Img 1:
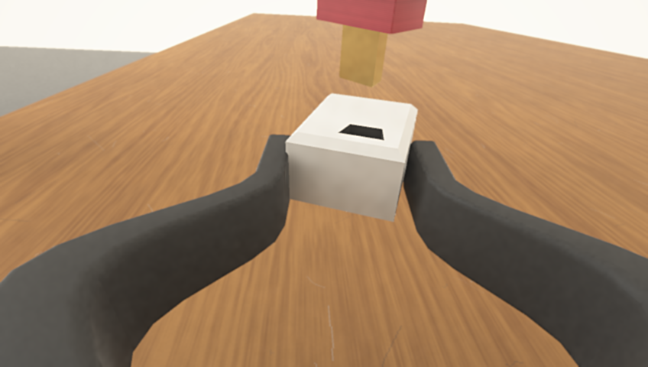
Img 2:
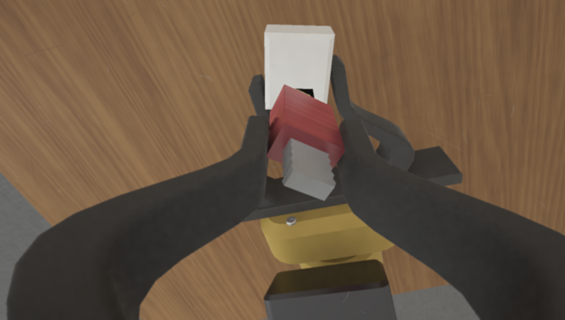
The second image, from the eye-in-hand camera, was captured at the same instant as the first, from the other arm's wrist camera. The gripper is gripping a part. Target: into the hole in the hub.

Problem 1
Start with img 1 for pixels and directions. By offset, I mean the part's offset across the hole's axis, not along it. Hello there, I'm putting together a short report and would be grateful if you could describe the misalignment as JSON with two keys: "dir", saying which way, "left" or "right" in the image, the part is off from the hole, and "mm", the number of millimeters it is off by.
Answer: {"dir": "left", "mm": 1.3}
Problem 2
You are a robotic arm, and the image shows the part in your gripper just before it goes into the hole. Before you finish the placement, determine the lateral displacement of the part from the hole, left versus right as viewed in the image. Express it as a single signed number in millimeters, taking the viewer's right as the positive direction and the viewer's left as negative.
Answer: -1.3 mm
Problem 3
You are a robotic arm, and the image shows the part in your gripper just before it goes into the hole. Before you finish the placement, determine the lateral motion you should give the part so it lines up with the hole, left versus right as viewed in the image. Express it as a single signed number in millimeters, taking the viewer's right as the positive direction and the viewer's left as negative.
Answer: +1.3 mm
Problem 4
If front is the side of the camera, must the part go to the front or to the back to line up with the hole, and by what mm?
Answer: To the front, 3.5 mm.
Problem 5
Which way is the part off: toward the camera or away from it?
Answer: Away from the camera, 3.5 mm.
